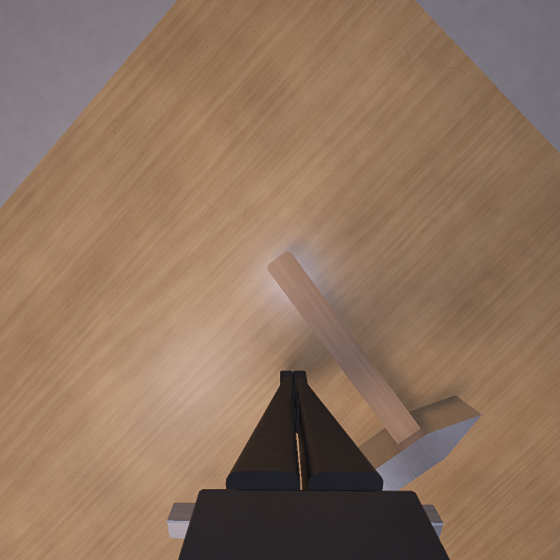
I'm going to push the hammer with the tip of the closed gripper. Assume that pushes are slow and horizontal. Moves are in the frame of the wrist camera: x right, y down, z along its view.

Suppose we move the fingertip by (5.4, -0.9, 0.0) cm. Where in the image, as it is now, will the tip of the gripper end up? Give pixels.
(368, 368)

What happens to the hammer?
It slides, and turns clockwise by about 25° (seen from above).

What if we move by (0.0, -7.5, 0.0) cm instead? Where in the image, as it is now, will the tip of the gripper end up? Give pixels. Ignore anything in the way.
(292, 275)

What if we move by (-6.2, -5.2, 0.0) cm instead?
(205, 307)

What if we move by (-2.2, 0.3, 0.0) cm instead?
(261, 384)
